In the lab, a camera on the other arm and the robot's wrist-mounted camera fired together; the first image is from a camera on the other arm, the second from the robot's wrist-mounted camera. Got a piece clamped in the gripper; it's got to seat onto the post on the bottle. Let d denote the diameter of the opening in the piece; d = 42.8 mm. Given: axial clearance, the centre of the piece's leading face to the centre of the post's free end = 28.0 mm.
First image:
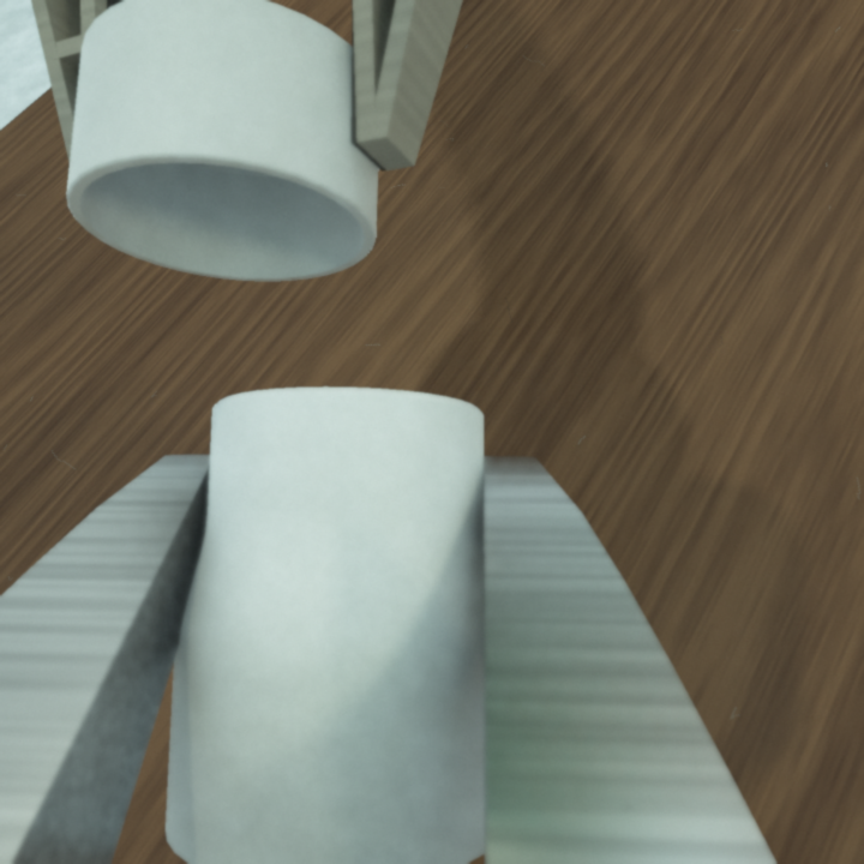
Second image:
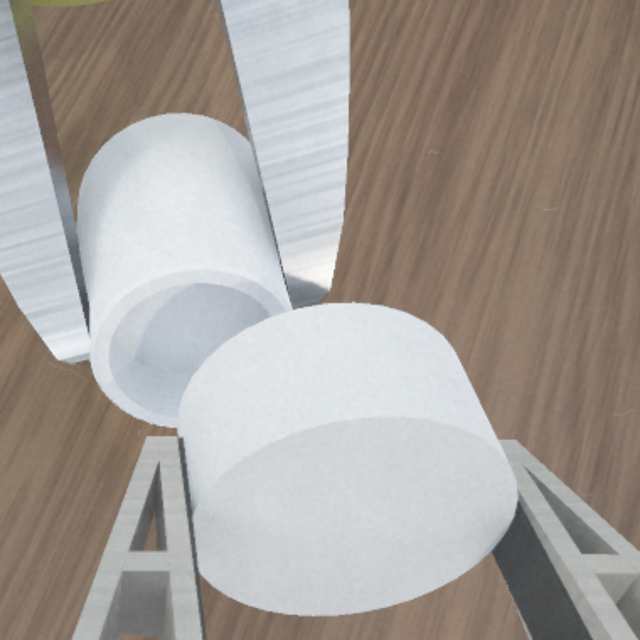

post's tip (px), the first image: (350, 410)
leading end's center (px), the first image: (228, 230)
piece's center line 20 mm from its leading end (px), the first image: (236, 113)
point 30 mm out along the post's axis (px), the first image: (355, 226)
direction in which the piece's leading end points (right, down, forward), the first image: [-0.02, 0.99, -0.16]
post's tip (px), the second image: (194, 355)
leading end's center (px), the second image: (317, 415)
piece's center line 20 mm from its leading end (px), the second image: (343, 510)
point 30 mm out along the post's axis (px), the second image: (208, 464)
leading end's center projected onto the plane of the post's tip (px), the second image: (288, 315)
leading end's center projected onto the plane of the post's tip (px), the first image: (220, 406)

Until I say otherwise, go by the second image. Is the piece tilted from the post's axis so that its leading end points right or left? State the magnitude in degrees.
right, 1°

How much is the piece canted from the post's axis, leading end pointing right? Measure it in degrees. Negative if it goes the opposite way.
1

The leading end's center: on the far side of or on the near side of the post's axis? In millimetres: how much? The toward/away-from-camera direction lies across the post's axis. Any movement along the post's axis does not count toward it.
near side, 4.5 mm

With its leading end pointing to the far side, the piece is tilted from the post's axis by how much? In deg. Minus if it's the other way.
-2

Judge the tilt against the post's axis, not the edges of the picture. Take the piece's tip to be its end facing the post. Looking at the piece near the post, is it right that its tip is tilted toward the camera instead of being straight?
Yes

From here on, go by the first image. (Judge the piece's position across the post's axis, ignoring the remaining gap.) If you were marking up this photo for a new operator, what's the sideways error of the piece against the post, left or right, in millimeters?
Left, 19.8 mm
